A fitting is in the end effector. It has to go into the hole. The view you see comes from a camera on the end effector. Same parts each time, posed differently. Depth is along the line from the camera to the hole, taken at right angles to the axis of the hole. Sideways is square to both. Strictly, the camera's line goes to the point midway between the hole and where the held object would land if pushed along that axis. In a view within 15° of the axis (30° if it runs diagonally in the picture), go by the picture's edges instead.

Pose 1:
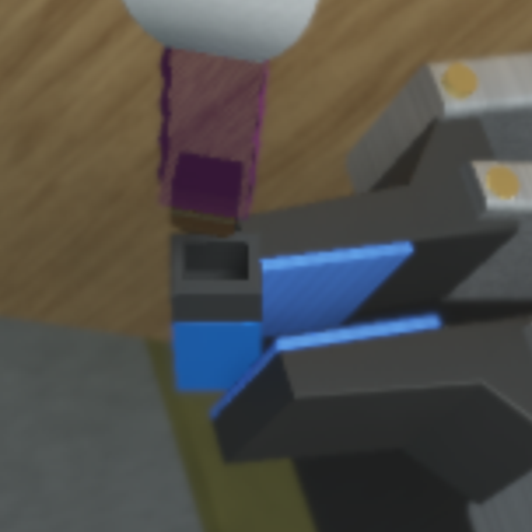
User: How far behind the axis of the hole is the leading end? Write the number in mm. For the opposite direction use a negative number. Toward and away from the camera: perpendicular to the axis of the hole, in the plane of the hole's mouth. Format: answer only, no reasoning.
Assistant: 0.5
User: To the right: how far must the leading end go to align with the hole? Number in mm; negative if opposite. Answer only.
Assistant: 1.1
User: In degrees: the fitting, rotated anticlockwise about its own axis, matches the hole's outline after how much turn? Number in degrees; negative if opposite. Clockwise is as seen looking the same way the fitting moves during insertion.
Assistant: 11
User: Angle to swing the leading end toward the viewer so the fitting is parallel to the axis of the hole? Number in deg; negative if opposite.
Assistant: 0
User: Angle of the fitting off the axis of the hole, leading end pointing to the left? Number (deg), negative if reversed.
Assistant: 3
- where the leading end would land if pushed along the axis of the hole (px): (205, 257)

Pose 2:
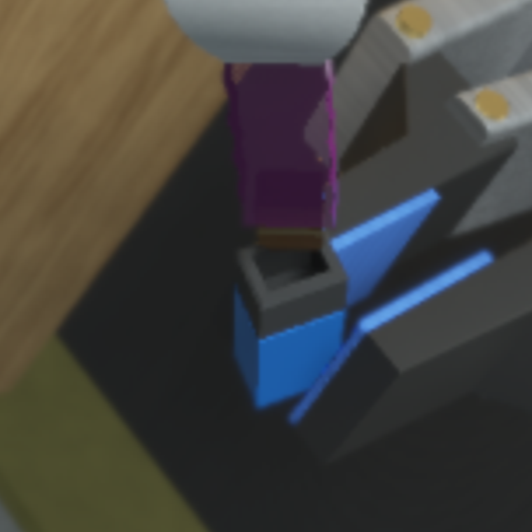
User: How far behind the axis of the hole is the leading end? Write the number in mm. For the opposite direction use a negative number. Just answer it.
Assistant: 1.5
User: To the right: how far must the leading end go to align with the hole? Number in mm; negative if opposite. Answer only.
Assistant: 0.0
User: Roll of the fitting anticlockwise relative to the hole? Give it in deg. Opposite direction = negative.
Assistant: -26
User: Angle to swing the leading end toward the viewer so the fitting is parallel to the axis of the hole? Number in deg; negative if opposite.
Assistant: -1
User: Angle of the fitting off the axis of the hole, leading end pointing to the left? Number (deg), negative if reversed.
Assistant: -4
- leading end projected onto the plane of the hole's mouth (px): (292, 249)

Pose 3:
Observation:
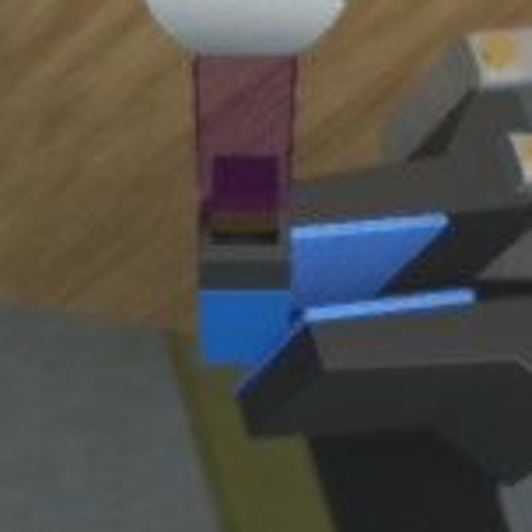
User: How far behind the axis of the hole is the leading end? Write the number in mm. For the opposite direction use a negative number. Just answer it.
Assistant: 0.0
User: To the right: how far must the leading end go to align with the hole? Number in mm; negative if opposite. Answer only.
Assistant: 0.0
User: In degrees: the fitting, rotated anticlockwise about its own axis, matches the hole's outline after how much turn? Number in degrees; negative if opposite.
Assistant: 0
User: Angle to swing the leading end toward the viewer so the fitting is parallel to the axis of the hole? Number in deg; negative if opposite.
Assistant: 0
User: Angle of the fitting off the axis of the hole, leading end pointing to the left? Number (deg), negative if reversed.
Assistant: 0
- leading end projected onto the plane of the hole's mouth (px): (244, 226)

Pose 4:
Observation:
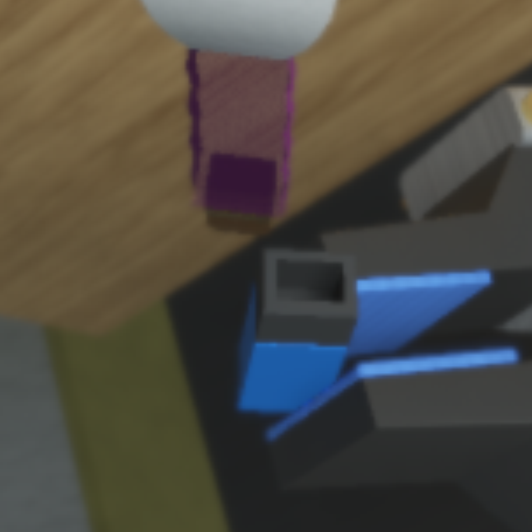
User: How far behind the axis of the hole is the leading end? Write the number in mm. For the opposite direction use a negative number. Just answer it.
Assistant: 4.0
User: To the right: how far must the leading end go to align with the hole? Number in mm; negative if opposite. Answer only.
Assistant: 8.4
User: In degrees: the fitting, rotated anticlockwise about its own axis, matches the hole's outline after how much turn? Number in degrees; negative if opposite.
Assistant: 8
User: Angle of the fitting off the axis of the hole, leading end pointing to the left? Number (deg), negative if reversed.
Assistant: -5
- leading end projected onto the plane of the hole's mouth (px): (239, 228)

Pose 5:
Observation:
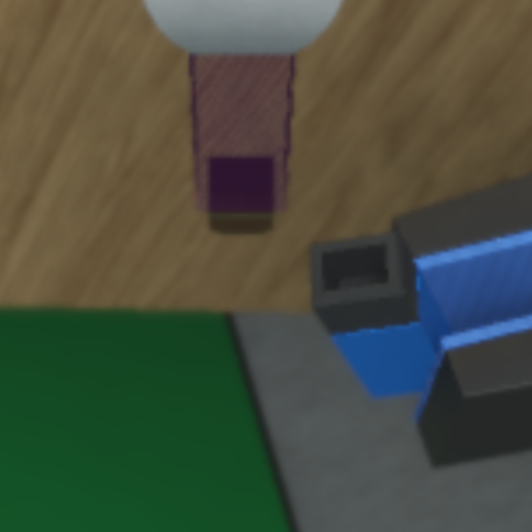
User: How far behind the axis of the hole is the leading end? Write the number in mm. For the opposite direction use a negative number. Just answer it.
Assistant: 7.6
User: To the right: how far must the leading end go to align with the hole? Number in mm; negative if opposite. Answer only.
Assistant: 7.4
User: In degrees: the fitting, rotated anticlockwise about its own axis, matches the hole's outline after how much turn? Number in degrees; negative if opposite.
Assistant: 0
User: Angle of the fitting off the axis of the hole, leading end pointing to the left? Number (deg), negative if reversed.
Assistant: 16
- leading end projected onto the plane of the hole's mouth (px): (262, 253)

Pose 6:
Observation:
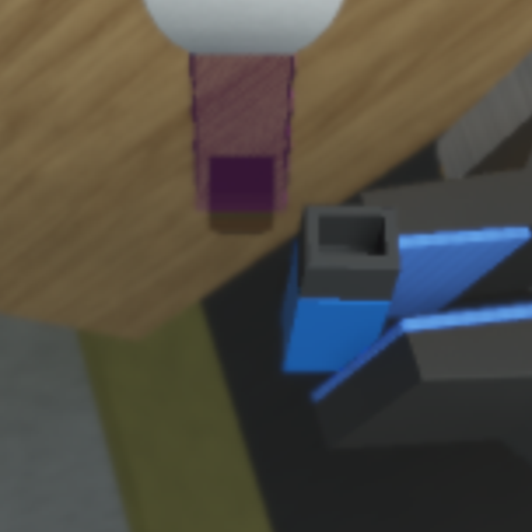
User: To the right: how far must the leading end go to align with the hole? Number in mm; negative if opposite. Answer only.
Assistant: 11.5
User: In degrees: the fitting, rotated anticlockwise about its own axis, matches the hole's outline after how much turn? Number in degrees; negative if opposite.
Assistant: 1
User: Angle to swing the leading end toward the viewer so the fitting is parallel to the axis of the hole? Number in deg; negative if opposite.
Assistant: 1
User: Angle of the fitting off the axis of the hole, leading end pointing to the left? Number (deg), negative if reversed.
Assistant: -3
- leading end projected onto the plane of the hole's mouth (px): (240, 223)

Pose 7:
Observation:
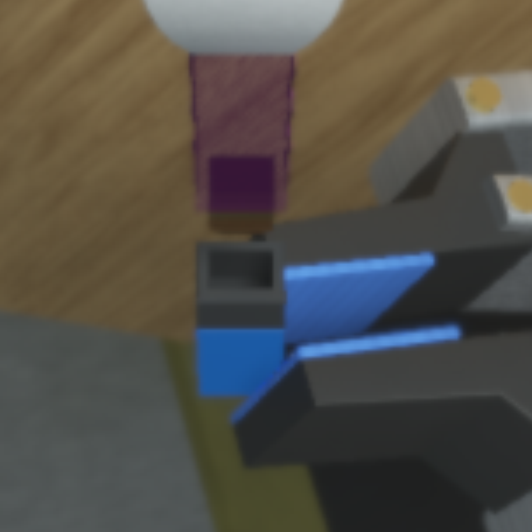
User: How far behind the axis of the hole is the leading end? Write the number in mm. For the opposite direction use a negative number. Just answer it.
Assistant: 0.0
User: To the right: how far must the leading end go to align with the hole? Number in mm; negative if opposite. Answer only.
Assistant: 0.0
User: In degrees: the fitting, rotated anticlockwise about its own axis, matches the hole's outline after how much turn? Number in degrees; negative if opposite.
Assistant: 0
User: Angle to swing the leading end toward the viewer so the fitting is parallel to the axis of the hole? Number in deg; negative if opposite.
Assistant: 0
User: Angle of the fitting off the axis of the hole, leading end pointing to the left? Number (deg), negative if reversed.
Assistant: 0
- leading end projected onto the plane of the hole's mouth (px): (240, 269)

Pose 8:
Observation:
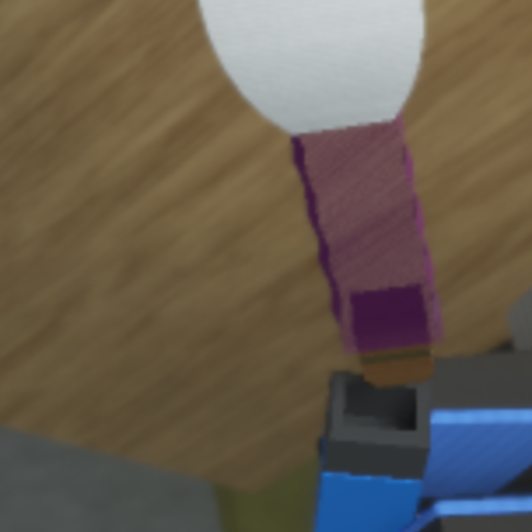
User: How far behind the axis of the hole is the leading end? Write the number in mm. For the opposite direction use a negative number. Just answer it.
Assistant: 2.2
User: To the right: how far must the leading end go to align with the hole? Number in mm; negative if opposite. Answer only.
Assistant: -1.4
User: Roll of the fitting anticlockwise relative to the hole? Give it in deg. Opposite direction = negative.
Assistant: 5
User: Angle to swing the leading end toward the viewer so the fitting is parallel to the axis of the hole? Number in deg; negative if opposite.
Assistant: -9
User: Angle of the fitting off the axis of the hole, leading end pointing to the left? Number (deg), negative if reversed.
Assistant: -15
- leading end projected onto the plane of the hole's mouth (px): (398, 389)
